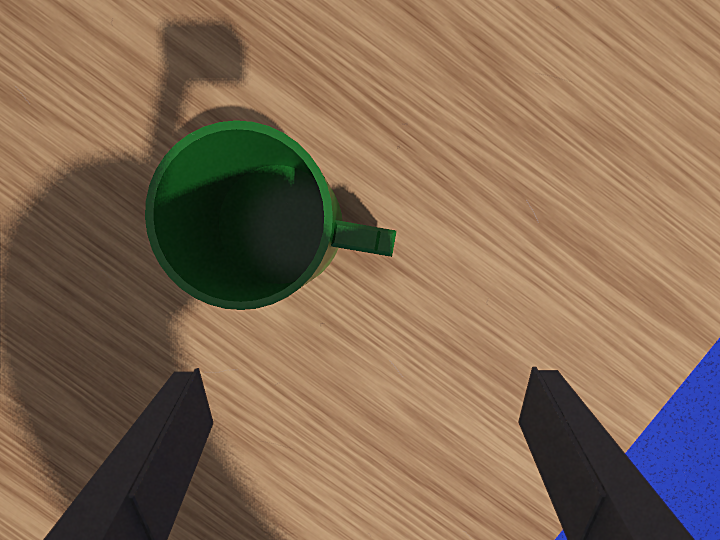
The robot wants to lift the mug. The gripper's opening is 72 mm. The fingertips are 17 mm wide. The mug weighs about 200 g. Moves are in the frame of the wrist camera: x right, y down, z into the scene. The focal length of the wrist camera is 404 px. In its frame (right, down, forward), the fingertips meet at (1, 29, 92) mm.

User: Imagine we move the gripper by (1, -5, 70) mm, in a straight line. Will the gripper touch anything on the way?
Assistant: No

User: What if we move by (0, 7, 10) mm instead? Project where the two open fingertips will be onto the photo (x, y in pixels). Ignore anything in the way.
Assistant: (221, 412) and (508, 411)

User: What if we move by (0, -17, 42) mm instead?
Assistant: (255, 305) and (472, 304)

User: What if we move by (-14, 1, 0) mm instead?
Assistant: (144, 401) and (461, 400)

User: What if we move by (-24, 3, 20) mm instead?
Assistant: (148, 384) and (408, 383)

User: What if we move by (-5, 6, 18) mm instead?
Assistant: (214, 398) and (481, 397)

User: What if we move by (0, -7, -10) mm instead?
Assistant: (187, 378) and (545, 376)

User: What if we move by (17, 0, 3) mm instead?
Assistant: (284, 392) and (592, 391)
